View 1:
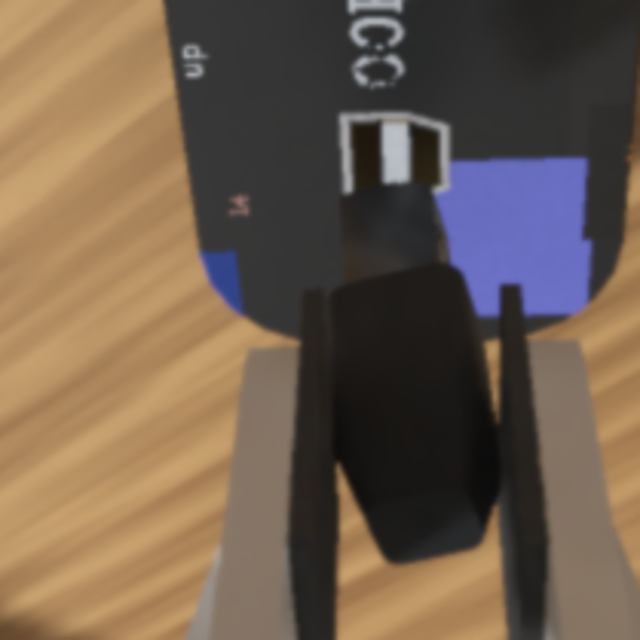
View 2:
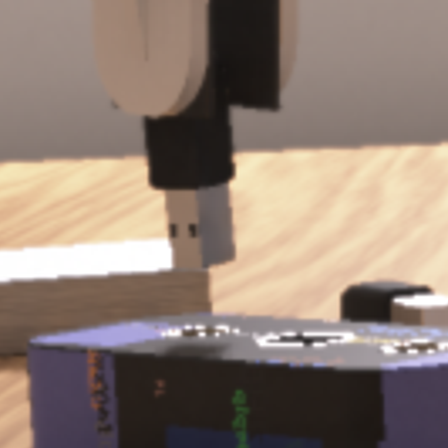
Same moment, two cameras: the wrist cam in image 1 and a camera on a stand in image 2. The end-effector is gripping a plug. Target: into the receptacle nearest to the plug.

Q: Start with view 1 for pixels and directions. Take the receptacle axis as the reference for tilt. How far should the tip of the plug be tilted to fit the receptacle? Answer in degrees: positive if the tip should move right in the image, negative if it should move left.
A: +2.9°
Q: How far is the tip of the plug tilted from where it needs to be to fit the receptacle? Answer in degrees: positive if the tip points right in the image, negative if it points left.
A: -2.9°
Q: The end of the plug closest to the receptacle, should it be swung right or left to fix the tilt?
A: It should be swung right.
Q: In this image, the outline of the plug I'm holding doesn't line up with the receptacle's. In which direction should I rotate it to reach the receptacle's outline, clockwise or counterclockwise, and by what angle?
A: Clockwise, 13.7°.
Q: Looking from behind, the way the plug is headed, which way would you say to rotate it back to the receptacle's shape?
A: Clockwise.
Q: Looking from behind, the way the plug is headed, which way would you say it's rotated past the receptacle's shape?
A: Counterclockwise.
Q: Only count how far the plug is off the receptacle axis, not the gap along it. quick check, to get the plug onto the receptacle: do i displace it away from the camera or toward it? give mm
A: away from the camera, 1.5 mm
